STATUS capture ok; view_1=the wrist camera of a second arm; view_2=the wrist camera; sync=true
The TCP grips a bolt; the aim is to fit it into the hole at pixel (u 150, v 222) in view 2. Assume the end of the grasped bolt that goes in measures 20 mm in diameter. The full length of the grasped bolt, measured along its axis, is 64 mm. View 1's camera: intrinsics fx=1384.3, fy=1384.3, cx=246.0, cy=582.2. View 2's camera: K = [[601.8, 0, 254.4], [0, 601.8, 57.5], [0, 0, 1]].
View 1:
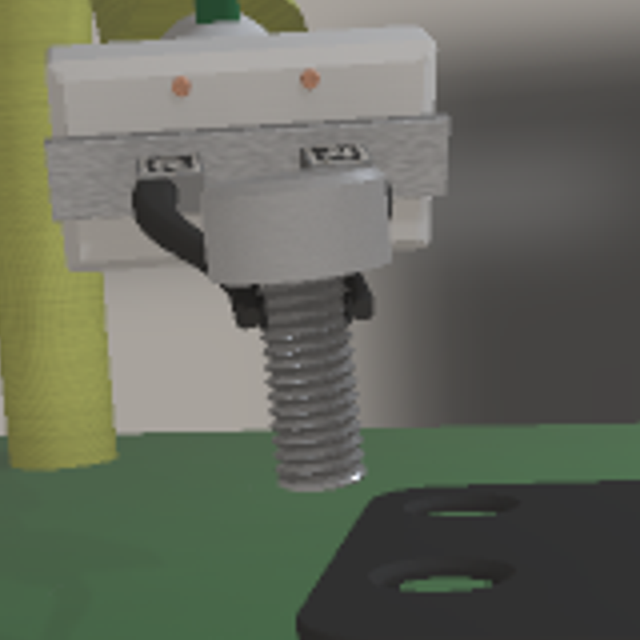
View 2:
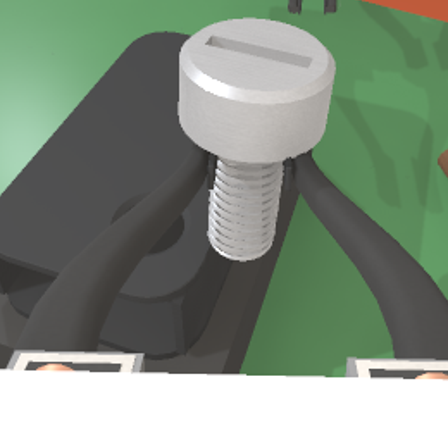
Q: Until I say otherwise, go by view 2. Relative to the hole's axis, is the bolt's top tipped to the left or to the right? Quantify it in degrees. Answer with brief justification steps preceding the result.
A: Bottom at (240, 235)
50 mm back along its center line: (254, 98)
If it were straight, that would be at (242, 108)
The difference has a component of 13.6 px to the right
At about 3.97 px/mm, that's 13.6 / 3.97 = 3.4 mm
Its top leans asin(3.4 / 50) = 4° that way, so its bottom points to the left
=> 4° right
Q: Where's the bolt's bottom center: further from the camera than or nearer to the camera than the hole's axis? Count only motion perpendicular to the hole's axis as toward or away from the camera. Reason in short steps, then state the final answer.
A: View 2: bottom at (240, 235), hole at (150, 222)
View 1: bottom at (321, 479), hole at (461, 504)
Let g be the gap along the axis, d the offset away from view 2's camera, and s the offset to the right in view 2
s ≈ 27.1 mm
In view 2 it looks -8.3 mm out along the axis: 0.63 g + 0.77 d - 0.08 s = -8.3
In view 1 it looks 6.6 mm out along the axis: 0.98 g - 0.17 d - 0.07 s = 6.6
Solving: g = 6.4 mm, d = -13.2 mm
=> Nearer
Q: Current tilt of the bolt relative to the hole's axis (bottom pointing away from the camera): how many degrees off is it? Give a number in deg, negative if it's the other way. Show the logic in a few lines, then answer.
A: If it were straight, the bolt would be seen about 37° from end-on
It's seen about 42° from end-on
Its top leans 42 - 37 = 5° further from the camera, so its bottom points nearer to the camera
=> -5
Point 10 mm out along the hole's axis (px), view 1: (460, 458)
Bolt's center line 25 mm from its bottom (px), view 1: (309, 366)
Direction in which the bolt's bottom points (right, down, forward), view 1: [0.11, 0.94, 0.32]
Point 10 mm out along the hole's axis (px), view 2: (148, 201)
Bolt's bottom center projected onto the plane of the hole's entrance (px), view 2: (240, 249)
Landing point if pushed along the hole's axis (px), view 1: (323, 508)
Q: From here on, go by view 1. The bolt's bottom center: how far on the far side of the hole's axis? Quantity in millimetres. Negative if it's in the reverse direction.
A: 3.7
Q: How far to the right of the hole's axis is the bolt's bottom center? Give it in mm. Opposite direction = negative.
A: -29.8
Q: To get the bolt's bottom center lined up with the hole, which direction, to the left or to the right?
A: Right
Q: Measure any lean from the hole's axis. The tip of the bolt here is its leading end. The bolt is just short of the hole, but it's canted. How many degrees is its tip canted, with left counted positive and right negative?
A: -2°
